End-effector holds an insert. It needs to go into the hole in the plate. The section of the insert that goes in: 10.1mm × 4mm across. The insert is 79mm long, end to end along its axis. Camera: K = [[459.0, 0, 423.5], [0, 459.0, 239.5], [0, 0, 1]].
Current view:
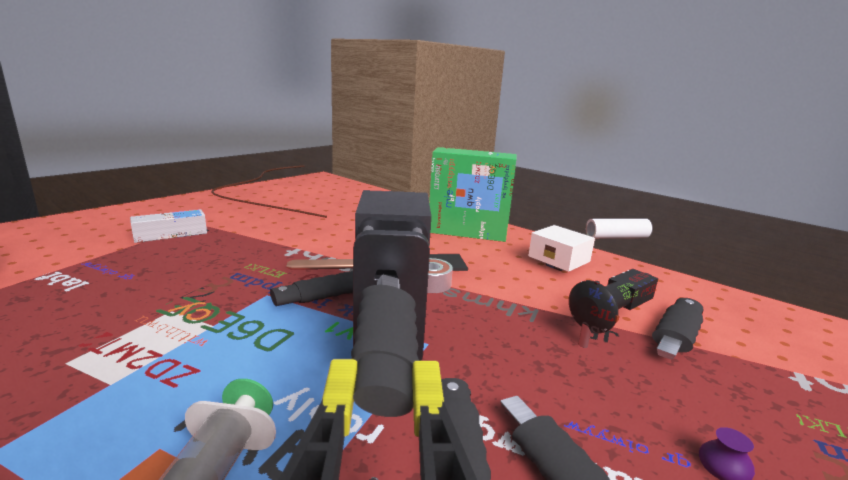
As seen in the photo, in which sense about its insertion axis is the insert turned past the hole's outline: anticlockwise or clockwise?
clockwise

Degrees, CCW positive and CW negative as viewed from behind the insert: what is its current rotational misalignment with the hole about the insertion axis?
-15°

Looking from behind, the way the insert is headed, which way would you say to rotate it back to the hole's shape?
Counterclockwise.

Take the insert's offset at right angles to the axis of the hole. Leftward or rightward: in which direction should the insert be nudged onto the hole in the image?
Leftward

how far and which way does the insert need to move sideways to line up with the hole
1.6 mm left
